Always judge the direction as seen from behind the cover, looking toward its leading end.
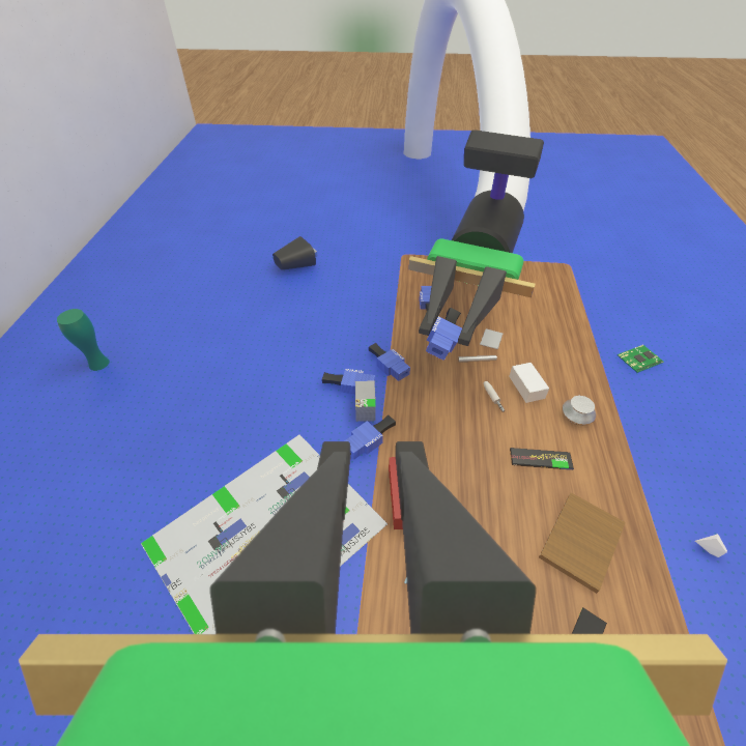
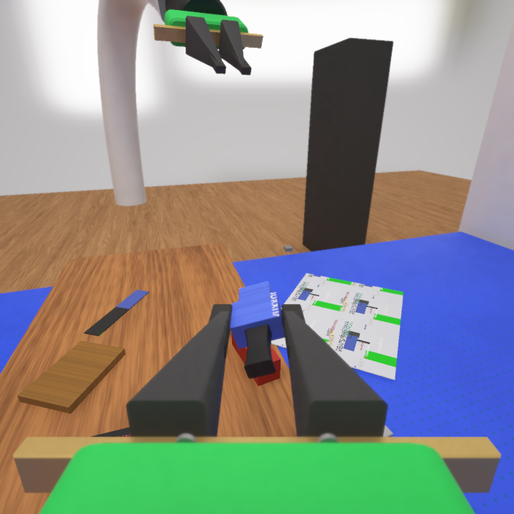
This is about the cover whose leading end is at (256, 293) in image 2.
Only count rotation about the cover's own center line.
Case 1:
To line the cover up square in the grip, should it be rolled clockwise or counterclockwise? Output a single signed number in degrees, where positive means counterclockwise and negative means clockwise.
-16
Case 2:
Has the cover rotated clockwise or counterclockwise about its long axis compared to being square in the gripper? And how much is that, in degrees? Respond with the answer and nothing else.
16 deg counterclockwise
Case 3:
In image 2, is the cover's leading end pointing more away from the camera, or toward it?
Away
